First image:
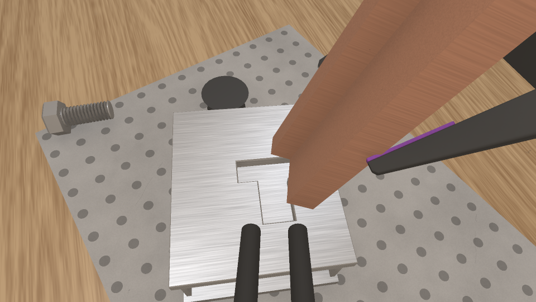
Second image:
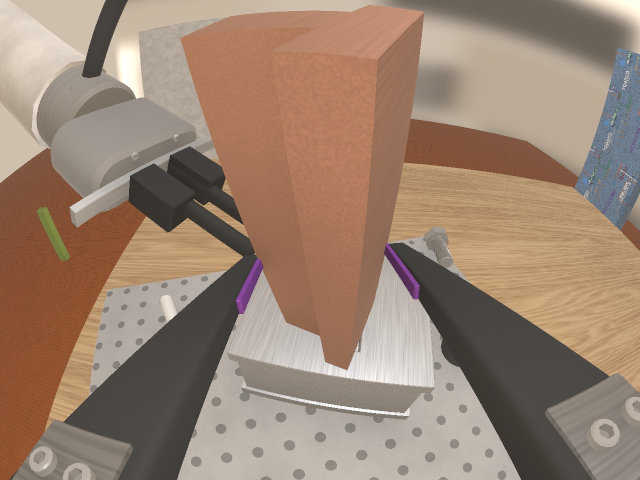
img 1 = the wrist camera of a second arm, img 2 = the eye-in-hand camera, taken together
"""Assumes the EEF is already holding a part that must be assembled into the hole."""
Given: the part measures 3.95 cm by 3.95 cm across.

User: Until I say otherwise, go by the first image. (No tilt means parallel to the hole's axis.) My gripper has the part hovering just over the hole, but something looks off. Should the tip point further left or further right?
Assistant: Further right.
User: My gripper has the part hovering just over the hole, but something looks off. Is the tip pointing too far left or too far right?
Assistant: Too far left.
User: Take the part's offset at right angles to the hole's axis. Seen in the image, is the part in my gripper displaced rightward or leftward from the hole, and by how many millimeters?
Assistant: Rightward, 13.9 mm
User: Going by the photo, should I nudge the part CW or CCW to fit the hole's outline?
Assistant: Nudge it 13.2° CCW.
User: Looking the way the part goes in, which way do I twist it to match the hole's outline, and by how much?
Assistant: Counterclockwise, 13.2°
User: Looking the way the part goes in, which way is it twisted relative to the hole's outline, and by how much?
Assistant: Clockwise, 13.2°
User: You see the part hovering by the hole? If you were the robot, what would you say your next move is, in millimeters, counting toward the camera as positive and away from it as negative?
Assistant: +5.7 mm
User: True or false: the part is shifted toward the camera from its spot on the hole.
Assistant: False
